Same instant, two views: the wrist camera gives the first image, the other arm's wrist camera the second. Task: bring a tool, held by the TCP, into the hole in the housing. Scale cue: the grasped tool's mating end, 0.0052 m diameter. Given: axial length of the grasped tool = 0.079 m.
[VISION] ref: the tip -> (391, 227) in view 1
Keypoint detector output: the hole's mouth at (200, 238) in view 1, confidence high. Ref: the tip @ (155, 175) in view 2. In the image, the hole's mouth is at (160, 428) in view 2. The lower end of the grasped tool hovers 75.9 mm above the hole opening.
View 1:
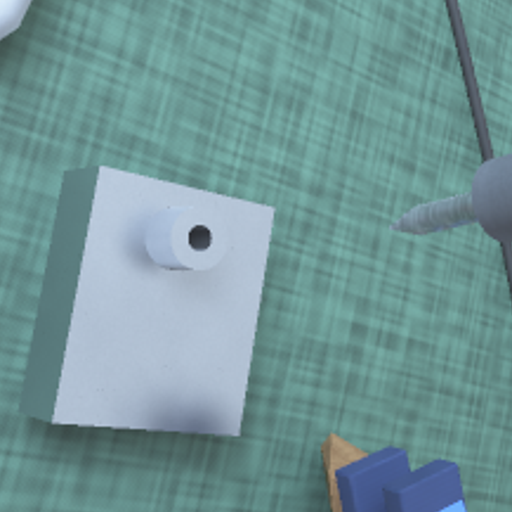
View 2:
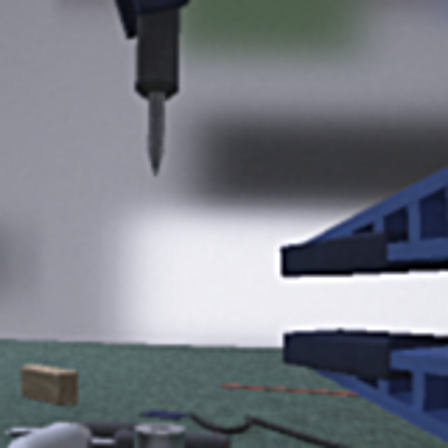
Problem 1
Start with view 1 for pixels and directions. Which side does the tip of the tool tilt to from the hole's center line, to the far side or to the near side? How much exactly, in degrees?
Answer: 0°
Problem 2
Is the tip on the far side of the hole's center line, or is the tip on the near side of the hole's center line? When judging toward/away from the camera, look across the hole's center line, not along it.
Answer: near side
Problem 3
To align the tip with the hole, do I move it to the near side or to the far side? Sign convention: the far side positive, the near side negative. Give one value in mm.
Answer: 3.0
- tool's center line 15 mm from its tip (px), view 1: (445, 214)
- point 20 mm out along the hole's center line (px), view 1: (244, 237)
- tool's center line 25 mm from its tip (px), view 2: (156, 100)
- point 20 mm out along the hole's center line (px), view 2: (161, 362)
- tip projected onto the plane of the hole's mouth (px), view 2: (149, 427)
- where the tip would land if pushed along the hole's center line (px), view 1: (188, 232)
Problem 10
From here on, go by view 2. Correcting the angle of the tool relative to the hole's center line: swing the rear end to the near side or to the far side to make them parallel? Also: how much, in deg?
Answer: 8° to the near side
